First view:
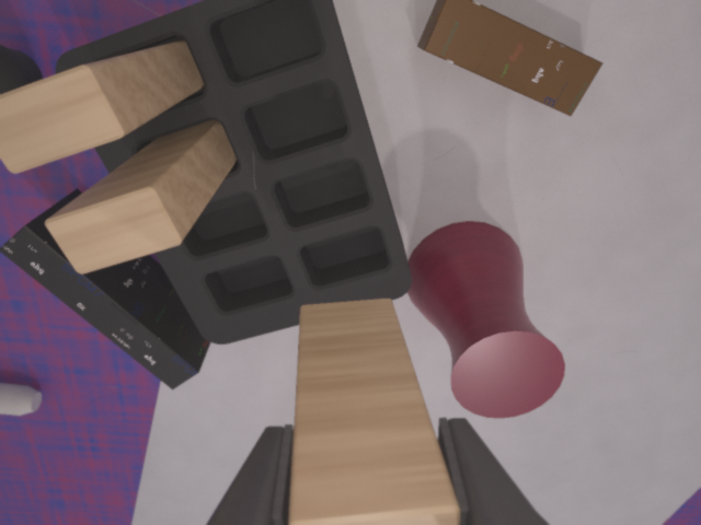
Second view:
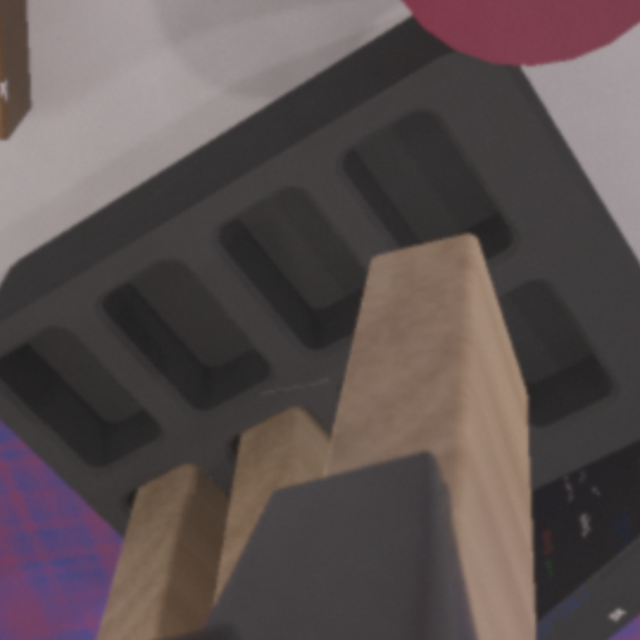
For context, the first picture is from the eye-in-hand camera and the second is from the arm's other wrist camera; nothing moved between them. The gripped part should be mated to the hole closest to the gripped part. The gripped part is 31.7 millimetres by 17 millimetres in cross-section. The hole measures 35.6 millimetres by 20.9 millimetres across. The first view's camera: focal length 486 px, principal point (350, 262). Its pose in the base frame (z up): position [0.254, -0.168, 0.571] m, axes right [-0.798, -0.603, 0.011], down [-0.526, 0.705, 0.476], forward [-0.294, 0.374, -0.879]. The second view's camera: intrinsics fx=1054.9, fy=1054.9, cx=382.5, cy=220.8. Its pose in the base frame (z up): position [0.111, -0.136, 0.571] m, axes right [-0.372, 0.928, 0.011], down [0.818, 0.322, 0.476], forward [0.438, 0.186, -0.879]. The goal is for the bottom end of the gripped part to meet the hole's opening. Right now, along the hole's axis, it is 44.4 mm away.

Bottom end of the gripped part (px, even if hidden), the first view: (347, 322)
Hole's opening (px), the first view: (345, 258)
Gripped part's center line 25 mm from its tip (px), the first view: (352, 363)
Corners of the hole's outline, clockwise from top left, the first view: (297, 249), (378, 226), (391, 268), (313, 289)
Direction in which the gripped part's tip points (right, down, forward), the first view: [-0.07, -0.39, 0.92]
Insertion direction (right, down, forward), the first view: [-0.01, -0.48, 0.88]
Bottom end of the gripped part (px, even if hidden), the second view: (450, 328)
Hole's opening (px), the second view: (429, 205)
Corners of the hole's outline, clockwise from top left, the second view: (334, 162), (427, 107), (520, 245), (431, 294)
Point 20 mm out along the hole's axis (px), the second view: (435, 256)
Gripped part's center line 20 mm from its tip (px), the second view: (444, 403)
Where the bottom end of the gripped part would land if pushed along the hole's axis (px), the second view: (435, 199)
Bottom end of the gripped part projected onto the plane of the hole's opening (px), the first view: (347, 261)
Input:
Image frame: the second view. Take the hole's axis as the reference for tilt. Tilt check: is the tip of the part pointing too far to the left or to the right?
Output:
right
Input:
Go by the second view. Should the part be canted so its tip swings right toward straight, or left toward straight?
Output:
Left
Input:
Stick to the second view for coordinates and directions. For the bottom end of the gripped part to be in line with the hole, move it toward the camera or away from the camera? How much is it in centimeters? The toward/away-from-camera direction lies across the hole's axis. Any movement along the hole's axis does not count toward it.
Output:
0.10 cm away
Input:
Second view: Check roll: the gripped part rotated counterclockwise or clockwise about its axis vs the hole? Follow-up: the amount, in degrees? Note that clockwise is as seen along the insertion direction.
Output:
14° clockwise
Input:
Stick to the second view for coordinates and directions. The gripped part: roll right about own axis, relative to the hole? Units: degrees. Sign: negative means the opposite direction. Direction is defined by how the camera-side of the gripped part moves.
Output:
14
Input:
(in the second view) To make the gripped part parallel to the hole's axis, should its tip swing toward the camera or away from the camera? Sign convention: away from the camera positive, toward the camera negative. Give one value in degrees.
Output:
-3
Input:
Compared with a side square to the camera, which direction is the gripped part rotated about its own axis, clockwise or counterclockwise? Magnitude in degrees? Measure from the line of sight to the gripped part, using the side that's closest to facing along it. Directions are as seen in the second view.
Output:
20° counterclockwise
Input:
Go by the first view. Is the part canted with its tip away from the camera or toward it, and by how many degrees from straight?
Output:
Tip away from the camera, 6°
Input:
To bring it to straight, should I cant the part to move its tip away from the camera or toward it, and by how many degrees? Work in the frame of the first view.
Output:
Tip toward the camera, 6°
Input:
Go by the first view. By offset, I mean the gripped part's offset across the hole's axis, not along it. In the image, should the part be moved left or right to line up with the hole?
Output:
Left
